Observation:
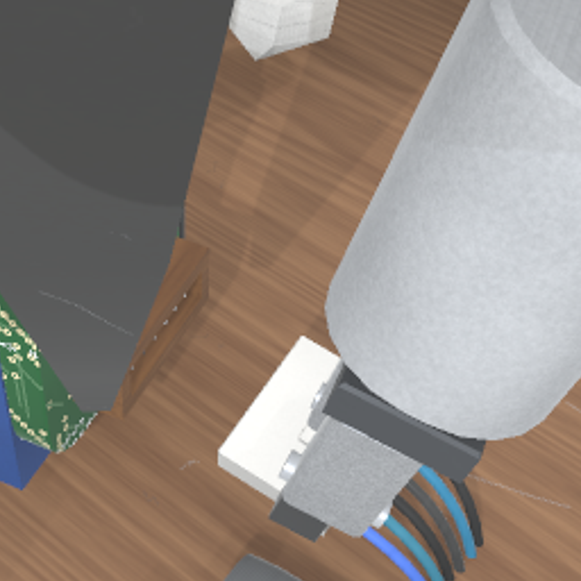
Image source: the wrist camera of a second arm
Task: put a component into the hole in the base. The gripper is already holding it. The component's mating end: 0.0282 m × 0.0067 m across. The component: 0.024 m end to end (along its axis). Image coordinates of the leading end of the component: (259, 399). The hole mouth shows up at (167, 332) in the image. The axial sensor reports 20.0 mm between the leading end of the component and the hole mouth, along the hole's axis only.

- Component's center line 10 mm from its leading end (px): (304, 427)
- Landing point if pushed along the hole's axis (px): (163, 363)
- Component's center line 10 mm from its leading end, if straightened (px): (308, 418)
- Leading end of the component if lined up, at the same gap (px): (265, 368)

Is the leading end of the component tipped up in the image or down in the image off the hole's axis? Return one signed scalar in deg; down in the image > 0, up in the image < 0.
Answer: -11

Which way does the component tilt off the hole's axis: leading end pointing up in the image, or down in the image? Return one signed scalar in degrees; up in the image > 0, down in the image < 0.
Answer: 11

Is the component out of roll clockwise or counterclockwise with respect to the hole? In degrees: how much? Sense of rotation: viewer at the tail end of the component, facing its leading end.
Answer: Counterclockwise, 15°

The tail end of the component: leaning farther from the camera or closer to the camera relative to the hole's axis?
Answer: Farther

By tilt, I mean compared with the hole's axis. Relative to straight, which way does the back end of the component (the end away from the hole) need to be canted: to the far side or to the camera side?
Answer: Camera side

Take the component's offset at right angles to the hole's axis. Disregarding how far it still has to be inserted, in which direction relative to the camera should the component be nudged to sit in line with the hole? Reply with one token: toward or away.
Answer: toward

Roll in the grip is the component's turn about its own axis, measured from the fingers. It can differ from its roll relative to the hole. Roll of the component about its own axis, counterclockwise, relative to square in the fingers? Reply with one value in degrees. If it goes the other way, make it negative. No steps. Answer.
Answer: 20
